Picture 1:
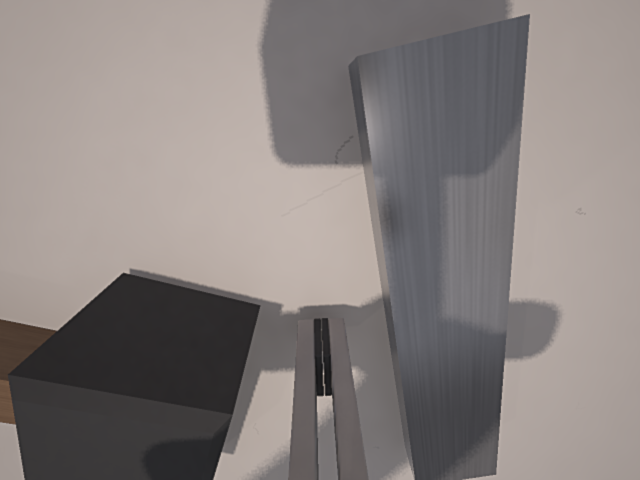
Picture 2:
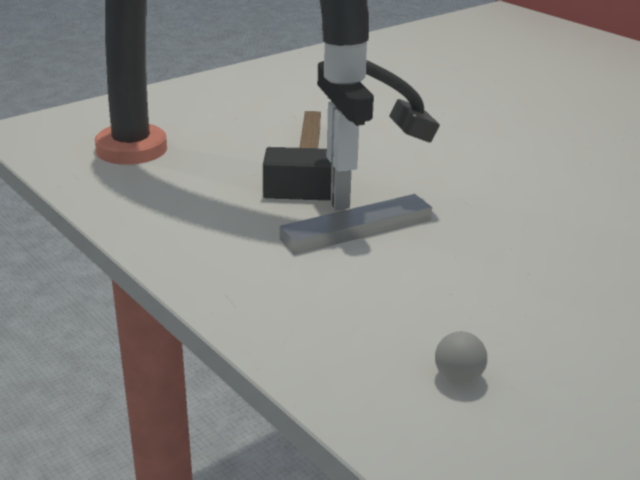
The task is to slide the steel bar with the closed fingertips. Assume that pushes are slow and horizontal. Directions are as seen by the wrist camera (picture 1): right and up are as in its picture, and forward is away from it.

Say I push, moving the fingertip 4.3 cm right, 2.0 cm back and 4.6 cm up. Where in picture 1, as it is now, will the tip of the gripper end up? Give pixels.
(467, 203)

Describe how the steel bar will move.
It slides, and turns clockwise by about 20° (seen from above).
